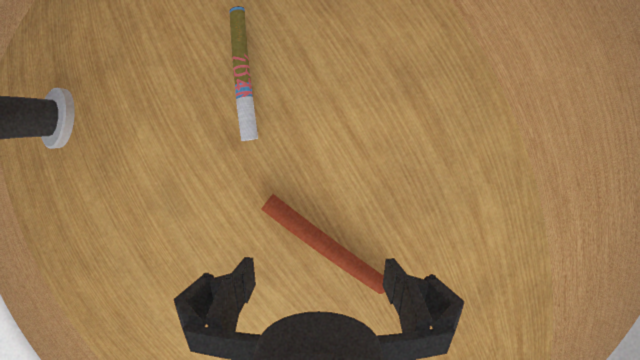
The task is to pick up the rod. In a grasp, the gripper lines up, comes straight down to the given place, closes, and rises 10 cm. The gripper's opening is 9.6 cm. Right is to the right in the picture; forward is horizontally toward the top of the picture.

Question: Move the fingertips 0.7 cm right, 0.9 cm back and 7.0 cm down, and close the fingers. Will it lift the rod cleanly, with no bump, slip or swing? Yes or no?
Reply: Yes
